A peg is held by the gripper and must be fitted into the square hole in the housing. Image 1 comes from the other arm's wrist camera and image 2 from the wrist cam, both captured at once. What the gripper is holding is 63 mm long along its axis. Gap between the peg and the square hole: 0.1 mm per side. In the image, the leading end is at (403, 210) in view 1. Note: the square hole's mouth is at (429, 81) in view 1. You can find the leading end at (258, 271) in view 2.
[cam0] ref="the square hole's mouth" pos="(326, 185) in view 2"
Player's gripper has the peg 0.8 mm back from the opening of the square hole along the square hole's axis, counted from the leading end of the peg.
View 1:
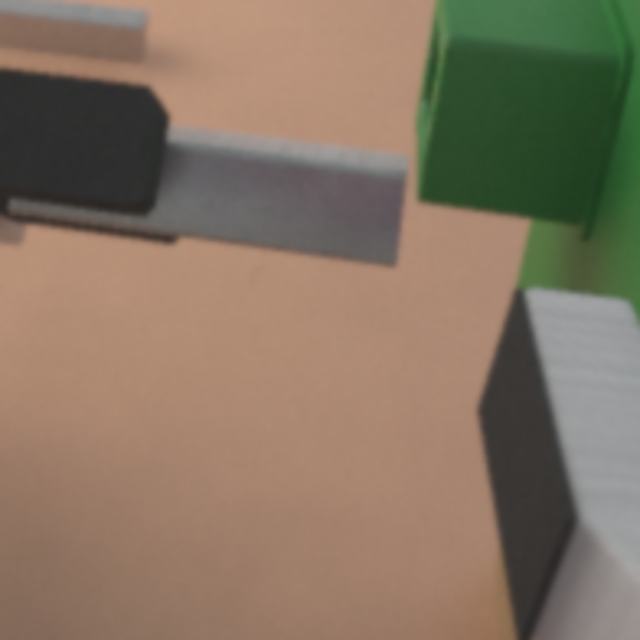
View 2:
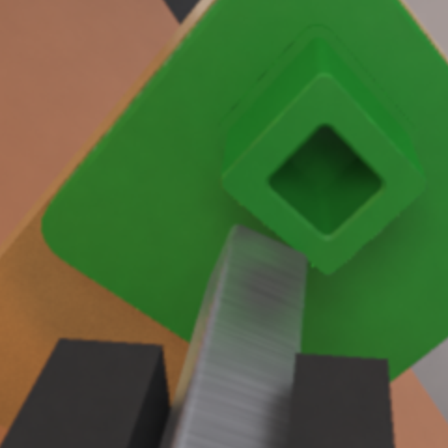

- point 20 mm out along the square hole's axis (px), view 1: (300, 63)
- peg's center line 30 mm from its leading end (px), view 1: (218, 185)
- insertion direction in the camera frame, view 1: [0.99, 0.13, -0.10]
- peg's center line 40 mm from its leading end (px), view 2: (232, 402)
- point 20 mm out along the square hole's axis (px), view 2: (332, 236)
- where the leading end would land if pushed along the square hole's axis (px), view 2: (258, 269)
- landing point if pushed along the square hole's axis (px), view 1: (408, 210)

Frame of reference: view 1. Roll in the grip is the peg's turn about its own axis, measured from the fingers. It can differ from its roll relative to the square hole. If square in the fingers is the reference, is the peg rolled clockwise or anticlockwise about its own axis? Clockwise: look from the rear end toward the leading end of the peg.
clockwise

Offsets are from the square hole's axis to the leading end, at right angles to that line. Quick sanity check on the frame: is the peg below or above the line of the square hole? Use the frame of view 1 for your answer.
Below

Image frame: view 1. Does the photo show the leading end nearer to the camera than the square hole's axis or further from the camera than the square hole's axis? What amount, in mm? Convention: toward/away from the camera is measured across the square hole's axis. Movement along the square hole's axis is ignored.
further, 8.6 mm

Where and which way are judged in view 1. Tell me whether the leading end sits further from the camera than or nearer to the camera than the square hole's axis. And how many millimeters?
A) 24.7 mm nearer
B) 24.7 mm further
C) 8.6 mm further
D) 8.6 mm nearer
C

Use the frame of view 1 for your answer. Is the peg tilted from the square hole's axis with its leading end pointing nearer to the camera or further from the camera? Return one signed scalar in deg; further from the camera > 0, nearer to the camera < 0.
-4

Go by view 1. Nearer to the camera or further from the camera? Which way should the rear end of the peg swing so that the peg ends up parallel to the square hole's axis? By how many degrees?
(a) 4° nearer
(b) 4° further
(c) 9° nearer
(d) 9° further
a

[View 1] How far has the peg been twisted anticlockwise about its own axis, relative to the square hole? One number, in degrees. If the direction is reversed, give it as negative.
+19
